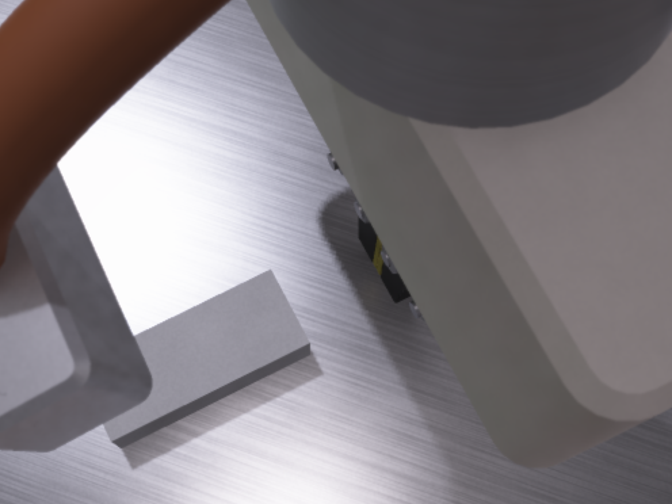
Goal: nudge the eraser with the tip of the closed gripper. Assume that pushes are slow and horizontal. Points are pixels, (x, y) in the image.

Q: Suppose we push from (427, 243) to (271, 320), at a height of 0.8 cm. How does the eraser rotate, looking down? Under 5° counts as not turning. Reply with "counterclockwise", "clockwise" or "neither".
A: neither
